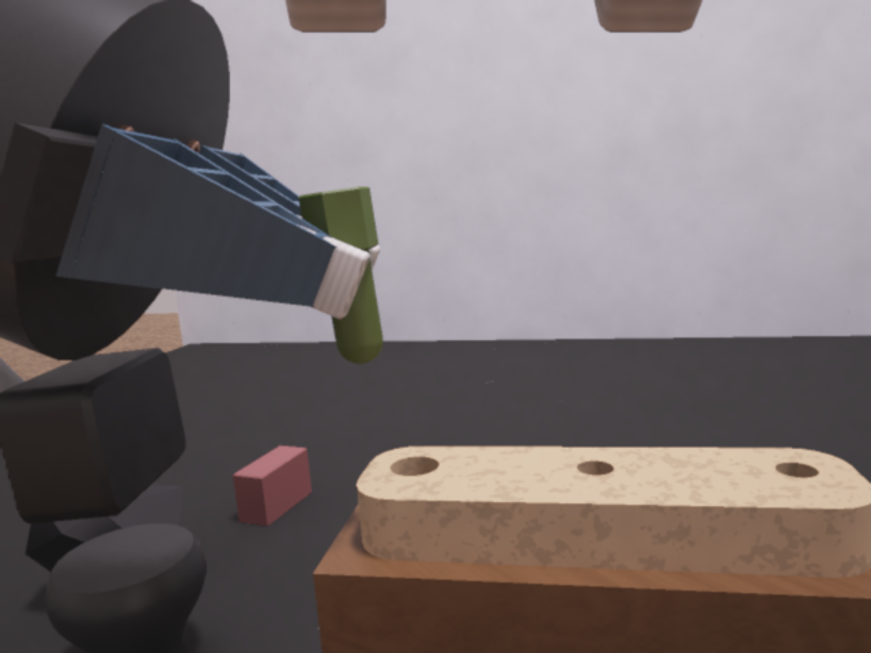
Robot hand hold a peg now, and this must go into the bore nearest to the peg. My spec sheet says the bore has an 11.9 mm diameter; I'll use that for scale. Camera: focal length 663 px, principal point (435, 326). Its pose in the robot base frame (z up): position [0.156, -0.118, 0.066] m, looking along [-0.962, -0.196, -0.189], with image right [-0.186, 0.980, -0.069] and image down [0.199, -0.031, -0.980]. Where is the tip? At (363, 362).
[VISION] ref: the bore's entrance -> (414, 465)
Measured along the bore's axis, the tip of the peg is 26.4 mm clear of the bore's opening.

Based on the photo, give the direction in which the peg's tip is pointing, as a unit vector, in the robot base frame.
[-0.02, 0.07, -1.00]

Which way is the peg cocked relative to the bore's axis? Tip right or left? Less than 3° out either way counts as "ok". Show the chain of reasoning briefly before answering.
Tip at (363, 362)
30 mm back along its center line: (341, 234)
If it were straight, that would be at (351, 233)
The difference has a component of 9.9 px left
At about 4.49 px/mm, that's 9.9 / 4.49 = 2.2 mm
Its rear end leans asin(2.2 / 30) = 4° that way, so its tip points right
Answer: right

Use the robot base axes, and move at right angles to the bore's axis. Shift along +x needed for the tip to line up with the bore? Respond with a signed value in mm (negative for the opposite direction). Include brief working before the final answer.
Move right ≈ 10.0 mm, along [-0.28, 0.96, 0.00]
Move to the far side ≈ -0.8 mm, along [-0.96, -0.28, 0.00]
x: 10.0 × -0.28 + -0.8 × -0.96 = -2.0 mm
Answer: -2.0

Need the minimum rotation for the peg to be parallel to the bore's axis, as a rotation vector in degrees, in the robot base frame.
[-4, -1, 0]

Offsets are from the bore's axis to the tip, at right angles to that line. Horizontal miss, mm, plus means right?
-10.0 mm

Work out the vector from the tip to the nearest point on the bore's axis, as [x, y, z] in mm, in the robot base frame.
[-2.0, 9.8, 0.0]
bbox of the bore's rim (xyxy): [390, 456, 439, 476]
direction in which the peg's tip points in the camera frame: [0.14, 0.97, 0.20]
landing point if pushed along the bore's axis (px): (373, 468)
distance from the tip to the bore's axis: 10.0 mm
